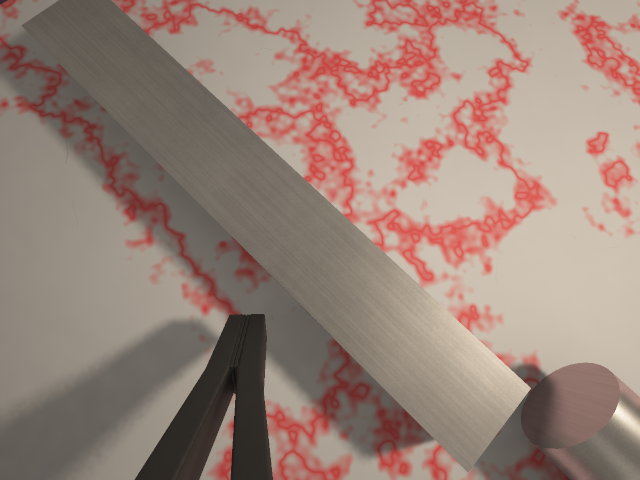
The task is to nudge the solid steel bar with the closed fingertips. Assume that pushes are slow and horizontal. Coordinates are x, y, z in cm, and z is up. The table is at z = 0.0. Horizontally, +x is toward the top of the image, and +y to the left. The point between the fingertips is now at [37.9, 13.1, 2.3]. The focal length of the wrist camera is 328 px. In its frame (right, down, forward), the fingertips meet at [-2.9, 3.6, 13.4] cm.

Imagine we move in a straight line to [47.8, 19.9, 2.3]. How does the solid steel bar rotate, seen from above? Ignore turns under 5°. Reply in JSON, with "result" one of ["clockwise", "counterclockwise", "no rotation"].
{"result": "no rotation"}
